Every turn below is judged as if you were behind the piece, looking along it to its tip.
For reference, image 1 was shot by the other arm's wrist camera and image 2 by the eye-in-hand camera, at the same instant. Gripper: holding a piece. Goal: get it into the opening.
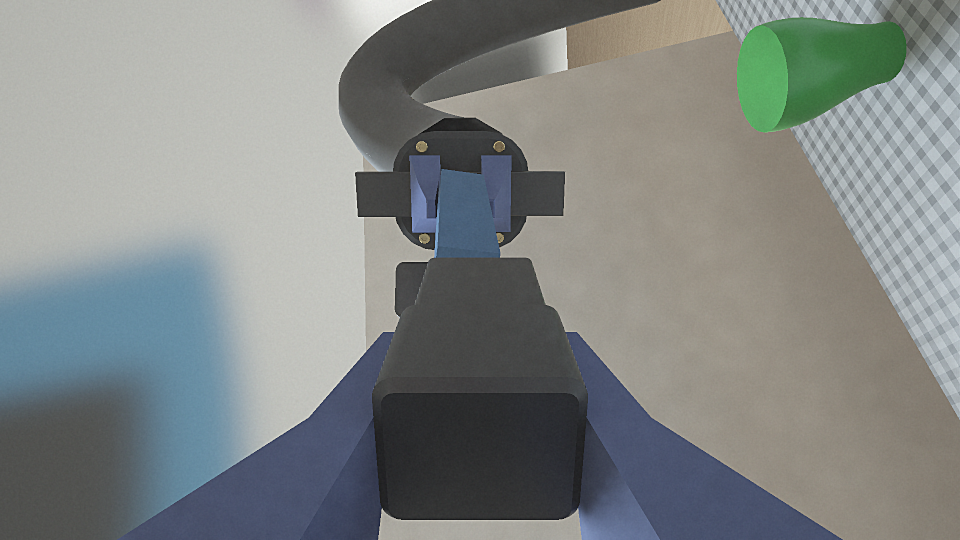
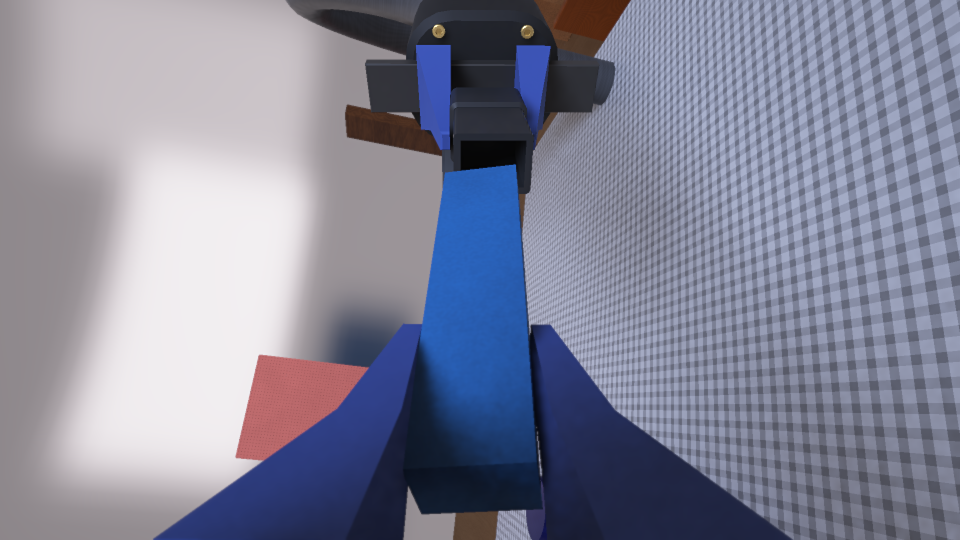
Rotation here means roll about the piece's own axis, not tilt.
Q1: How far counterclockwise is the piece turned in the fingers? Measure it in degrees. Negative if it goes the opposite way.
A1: 8.4

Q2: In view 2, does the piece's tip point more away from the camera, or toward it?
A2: Away
